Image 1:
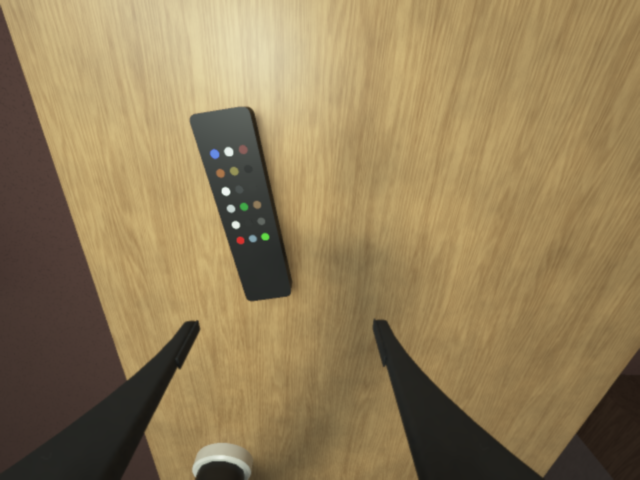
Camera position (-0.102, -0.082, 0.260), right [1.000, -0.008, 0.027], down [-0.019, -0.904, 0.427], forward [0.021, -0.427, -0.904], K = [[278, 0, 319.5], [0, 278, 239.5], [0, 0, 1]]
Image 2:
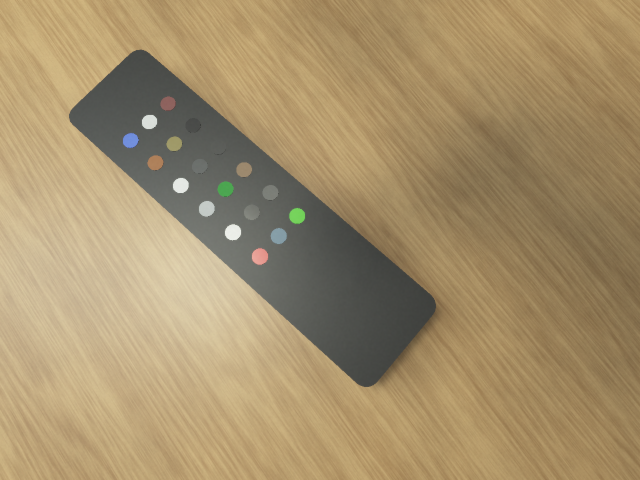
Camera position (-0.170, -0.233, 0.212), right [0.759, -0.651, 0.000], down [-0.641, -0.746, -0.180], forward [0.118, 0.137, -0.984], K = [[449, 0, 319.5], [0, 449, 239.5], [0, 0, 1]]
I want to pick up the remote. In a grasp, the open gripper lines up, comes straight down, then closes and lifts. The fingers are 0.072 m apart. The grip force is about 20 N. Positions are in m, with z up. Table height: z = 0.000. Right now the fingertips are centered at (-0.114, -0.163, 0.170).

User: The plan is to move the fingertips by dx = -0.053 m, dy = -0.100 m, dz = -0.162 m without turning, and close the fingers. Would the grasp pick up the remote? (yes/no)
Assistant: no

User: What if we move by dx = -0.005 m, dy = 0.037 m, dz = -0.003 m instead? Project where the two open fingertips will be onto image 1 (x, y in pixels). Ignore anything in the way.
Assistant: (169, 241) and (364, 241)

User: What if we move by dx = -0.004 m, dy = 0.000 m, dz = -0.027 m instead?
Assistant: (212, 286) and (354, 286)
